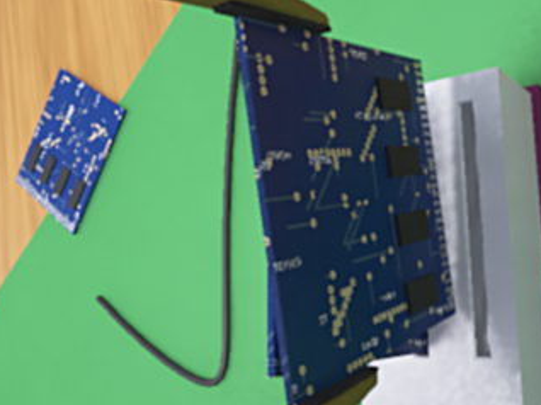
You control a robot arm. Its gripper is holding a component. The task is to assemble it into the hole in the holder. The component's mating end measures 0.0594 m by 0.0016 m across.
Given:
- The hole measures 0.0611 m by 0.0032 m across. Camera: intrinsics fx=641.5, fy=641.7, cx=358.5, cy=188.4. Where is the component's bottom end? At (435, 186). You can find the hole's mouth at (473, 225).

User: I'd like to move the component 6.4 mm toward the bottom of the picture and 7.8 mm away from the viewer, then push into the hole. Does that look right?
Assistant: Not yet. That move goes the wrong way. Tilt the component's back end 11° toward the top of the picture and 4° away from the viewer, pivoting on its leading end. Move the component 6.4 mm toward the bottom of the picture and 7.8 mm toward the viewer. Then push it straight in.

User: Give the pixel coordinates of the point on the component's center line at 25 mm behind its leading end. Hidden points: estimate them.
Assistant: (383, 194)

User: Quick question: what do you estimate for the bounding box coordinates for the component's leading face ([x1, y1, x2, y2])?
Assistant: [415, 64, 456, 309]

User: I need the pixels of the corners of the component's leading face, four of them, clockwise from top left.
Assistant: (415, 65), (421, 64), (456, 309), (449, 309)

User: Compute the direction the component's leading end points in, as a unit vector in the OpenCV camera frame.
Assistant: [0.52, -0.06, 0.85]

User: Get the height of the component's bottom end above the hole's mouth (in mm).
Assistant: 9.0

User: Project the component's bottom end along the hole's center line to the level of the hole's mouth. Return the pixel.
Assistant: (451, 191)
